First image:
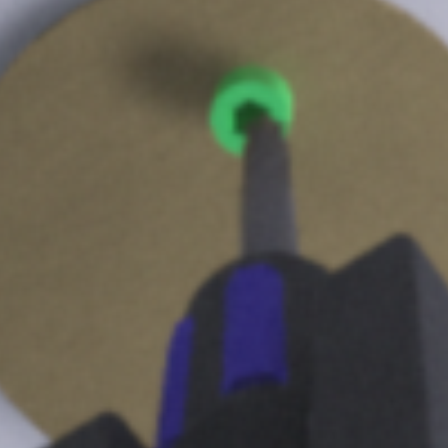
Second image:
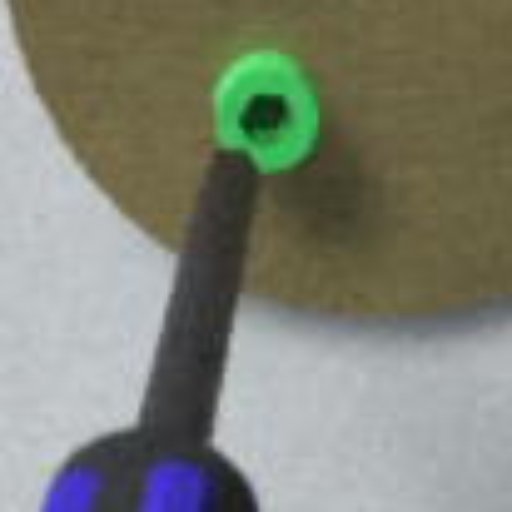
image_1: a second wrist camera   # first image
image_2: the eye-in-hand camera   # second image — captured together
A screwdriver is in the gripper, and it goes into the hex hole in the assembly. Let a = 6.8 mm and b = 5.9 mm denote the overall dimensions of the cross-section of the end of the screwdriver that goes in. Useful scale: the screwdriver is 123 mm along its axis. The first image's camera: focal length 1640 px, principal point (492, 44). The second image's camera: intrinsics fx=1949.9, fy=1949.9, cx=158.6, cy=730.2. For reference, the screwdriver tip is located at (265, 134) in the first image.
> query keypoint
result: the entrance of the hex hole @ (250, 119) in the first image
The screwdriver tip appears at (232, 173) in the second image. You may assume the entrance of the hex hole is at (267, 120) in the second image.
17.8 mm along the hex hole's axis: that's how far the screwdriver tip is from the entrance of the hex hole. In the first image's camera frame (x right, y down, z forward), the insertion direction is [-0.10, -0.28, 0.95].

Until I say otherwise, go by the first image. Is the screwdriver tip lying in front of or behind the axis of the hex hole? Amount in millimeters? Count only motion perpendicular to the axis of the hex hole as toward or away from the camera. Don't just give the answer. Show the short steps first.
The first image: tip at (265, 134), hex hole at (250, 119)
The second image: tip at (232, 173), hex hole at (267, 120)
Let g be the gap along the axis, d the offset away from the first image's camera, and s the offset to the right in the first image
s ≈ 2.4 mm
In the first image it looks 1.9 mm out along the axis: 0.33 g + 0.95 d - 0.01 s = 1.9
In the second image it looks 5.2 mm out along the axis: 0.24 g - 0.66 d - 0.71 s = 5.2
Solving: g = 17.6 mm, d = -4.1 mm
Answer: 4.1 mm in front
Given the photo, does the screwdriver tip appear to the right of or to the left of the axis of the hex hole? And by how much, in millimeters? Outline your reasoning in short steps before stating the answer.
Tip at (265, 134), hex hole at (250, 119)
Gap along the axis ≈ 17.8 mm
Pushed straight in, it lands at (268, 97)
Its miss has a component of 15.4 px to the right
Scale that way ≈ 6.36 px/mm
Offset = 15.4 / 6.36 = 2.4 mm
Answer: 2.4 mm right
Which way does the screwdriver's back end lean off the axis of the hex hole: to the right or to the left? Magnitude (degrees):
2° right
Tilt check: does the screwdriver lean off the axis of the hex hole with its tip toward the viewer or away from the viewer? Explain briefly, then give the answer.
If it were straight, the screwdriver would be seen about 20° from end-on
It's seen about 14° from end-on
Its back end leans 20 - 14 = 6° toward the viewer, so its tip points away from the viewer
Answer: away
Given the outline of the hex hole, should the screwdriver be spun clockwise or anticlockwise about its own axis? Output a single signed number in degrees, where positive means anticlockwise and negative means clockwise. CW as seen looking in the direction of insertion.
0
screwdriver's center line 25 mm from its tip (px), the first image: (266, 178)
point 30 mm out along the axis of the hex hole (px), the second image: (274, 188)
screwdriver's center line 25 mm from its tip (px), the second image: (214, 252)
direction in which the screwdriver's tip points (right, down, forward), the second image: [0.11, -0.57, 0.82]
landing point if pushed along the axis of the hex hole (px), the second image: (230, 134)
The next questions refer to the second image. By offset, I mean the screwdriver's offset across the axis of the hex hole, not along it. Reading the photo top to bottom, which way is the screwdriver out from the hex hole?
Toward the bottom
